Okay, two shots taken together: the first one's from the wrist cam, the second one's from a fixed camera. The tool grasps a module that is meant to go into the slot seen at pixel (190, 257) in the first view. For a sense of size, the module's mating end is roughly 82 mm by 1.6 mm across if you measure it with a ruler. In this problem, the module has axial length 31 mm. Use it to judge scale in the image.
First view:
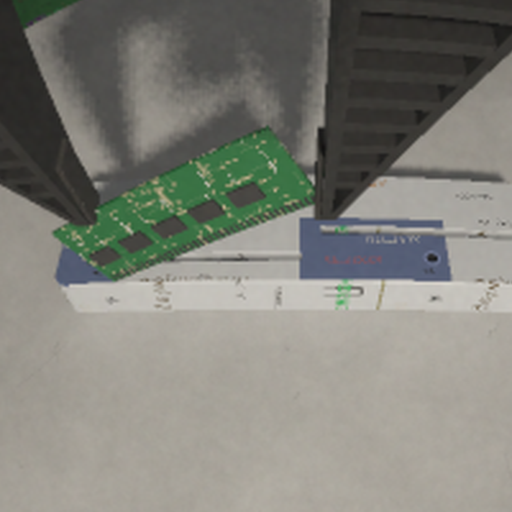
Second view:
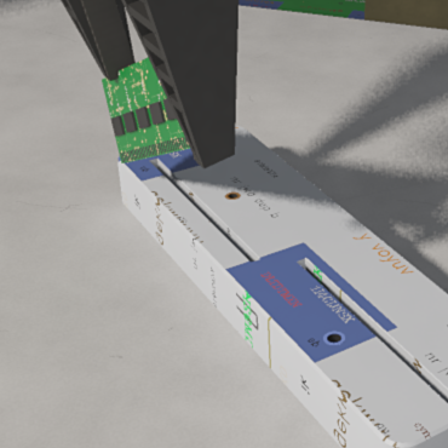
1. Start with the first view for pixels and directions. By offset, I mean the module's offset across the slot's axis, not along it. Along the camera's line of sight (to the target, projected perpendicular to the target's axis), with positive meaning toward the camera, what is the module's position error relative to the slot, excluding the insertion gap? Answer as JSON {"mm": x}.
{"mm": 20}
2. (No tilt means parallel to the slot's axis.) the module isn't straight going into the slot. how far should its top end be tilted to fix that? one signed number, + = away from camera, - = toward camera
-11°
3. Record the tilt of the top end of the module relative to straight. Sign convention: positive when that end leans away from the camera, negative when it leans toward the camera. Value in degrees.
11°
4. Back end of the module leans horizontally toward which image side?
Left
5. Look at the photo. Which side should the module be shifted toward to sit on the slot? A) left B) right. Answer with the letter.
A
